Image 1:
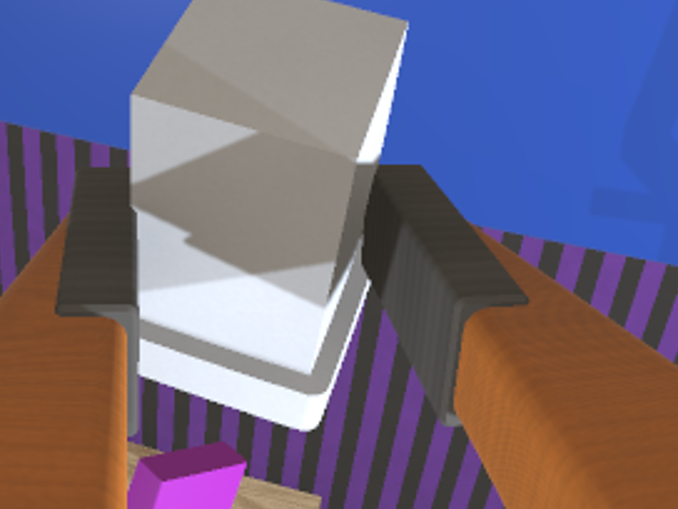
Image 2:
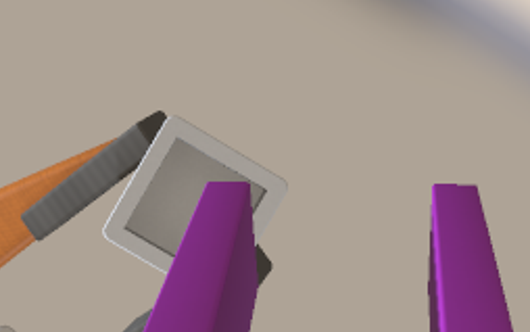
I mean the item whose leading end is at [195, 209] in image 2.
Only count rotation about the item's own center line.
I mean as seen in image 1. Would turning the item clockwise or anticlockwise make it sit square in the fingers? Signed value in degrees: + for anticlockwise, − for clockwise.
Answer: +24
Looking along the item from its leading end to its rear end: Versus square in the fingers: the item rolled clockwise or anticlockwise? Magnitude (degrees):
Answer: 24° anticlockwise
